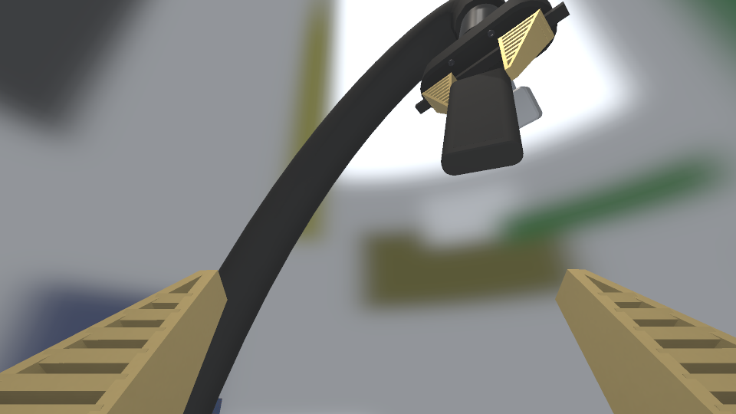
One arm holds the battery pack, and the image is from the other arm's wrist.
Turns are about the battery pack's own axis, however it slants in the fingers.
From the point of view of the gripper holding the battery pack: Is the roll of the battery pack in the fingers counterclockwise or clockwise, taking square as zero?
Counterclockwise
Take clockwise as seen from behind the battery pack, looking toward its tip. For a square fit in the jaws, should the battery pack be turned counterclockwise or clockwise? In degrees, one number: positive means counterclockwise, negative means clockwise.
-20
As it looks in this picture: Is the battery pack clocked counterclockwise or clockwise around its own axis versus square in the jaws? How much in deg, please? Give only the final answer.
20° clockwise
